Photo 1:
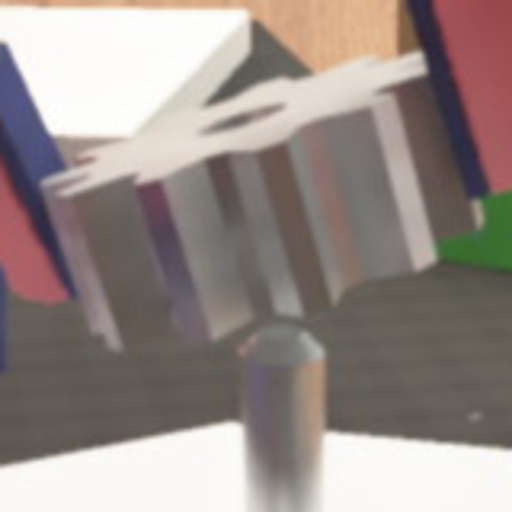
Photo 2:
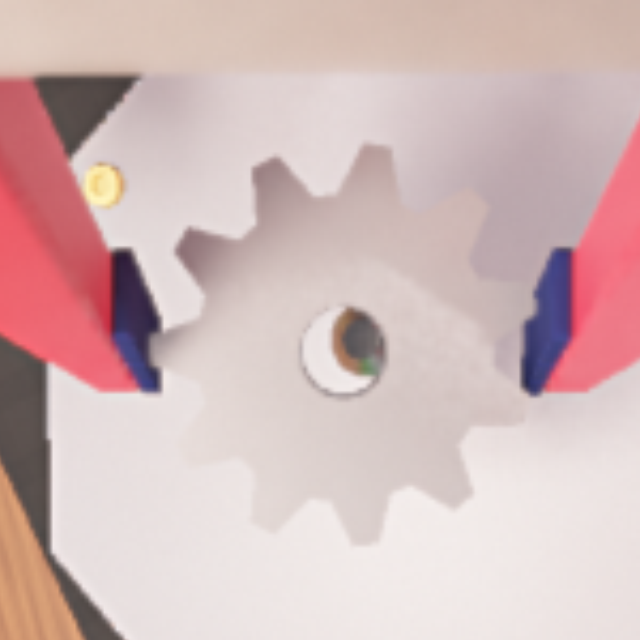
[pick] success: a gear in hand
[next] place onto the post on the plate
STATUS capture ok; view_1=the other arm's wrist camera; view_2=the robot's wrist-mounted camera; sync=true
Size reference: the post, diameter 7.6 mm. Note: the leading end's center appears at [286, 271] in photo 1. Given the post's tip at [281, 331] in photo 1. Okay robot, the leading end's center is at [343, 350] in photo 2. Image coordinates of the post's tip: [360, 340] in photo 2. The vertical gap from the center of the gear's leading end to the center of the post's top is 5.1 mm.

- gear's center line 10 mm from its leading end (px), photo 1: [251, 155]
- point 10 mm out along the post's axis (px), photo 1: [278, 216]
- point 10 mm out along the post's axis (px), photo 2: [332, 342]
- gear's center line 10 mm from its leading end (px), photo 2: [343, 352]
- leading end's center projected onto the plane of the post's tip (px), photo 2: [357, 348]
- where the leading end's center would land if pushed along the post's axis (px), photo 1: [287, 329]
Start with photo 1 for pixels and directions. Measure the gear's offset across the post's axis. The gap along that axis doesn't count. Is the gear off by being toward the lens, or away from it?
Away from the lens, 0.8 mm.
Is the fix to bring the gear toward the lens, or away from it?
Toward the lens, 0.8 mm.
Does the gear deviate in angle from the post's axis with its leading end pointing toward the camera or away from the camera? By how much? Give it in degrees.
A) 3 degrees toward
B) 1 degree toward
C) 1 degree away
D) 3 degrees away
A
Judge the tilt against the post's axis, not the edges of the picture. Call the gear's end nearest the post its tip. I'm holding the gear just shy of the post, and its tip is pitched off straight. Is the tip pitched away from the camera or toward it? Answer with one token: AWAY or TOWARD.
TOWARD
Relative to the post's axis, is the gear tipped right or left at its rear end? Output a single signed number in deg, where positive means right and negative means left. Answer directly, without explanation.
-16
